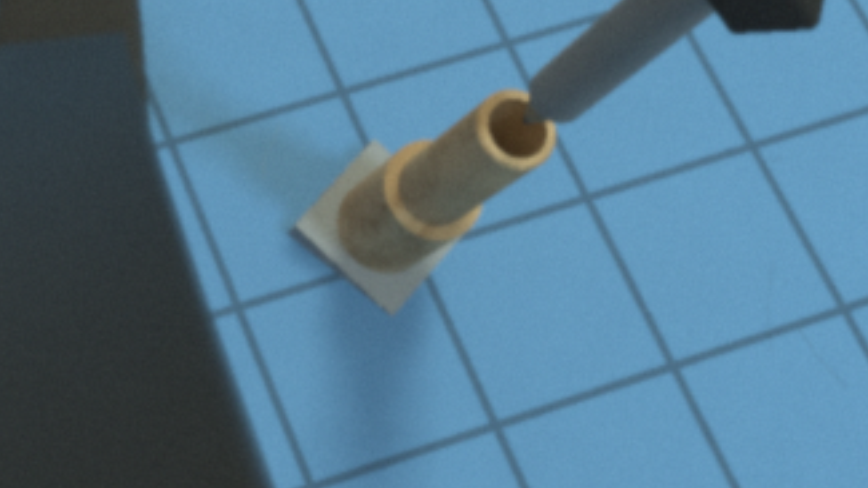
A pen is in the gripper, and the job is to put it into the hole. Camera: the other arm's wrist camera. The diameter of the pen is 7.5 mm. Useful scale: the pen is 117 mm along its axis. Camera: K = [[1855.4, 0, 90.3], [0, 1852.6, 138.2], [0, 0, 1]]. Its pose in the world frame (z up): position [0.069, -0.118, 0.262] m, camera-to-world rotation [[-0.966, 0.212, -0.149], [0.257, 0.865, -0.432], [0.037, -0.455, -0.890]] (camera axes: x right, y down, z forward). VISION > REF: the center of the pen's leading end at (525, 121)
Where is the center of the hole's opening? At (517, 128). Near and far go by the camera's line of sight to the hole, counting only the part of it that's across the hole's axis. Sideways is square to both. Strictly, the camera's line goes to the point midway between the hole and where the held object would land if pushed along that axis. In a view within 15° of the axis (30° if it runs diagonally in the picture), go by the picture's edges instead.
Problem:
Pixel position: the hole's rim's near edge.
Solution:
(495, 144)
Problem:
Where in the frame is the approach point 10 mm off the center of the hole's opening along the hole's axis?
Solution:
(551, 103)
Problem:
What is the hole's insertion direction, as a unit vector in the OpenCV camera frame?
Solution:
[-0.21, 0.30, 0.93]
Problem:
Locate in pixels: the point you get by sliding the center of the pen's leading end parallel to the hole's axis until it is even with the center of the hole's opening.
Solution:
(513, 130)
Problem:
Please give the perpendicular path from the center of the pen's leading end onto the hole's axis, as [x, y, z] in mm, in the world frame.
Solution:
[-0.7, -0.1, -0.1]
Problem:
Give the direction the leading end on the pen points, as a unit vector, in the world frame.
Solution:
[0.10, -0.18, -0.98]
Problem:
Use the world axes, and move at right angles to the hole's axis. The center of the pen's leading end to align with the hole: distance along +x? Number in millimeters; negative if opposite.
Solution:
-0.7
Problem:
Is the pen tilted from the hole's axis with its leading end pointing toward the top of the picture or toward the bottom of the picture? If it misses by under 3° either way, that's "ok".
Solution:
ok
